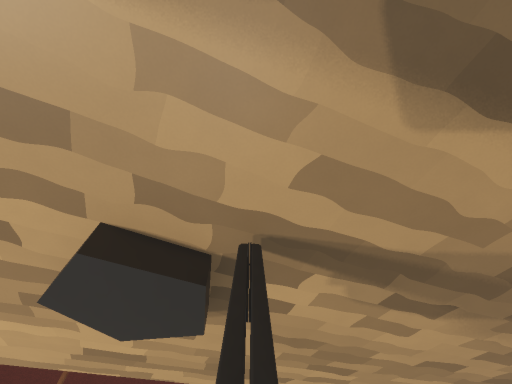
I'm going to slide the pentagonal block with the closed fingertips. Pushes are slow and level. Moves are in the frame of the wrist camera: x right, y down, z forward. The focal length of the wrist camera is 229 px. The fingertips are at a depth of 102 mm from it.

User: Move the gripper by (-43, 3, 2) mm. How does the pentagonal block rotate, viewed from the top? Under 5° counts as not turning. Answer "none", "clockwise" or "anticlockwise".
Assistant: anticlockwise

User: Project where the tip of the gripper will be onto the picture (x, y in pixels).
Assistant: (154, 255)

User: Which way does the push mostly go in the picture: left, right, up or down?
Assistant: left

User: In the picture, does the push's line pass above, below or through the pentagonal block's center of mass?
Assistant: Above it

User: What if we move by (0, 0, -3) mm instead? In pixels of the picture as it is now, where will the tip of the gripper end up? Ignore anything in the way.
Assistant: (249, 250)

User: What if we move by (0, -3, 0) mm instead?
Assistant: (249, 241)

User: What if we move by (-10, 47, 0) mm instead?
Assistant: (227, 355)

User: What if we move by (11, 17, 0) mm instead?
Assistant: (274, 286)
